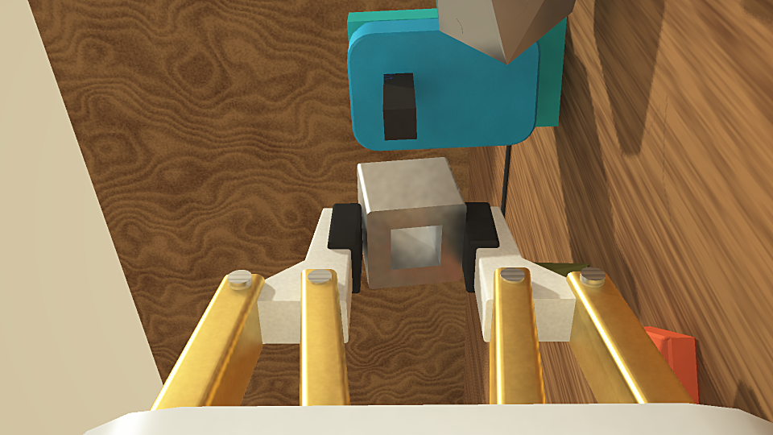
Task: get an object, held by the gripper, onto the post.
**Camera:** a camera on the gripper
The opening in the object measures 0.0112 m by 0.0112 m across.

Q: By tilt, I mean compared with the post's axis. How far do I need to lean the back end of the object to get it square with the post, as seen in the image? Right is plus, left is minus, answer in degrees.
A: -8°
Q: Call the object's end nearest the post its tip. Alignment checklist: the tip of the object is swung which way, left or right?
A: left
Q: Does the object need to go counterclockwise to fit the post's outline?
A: Yes
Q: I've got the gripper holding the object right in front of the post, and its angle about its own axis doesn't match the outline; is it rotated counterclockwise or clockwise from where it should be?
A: It's rotated 2° clockwise from where it should be.
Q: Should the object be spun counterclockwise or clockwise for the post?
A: Counterclockwise
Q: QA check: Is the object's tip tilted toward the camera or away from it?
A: The tip is tilted 6° toward the camera.
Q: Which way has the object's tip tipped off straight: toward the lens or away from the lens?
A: Toward the lens, by 6°.
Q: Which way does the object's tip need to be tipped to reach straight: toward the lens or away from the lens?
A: Away from the lens, by 6°.
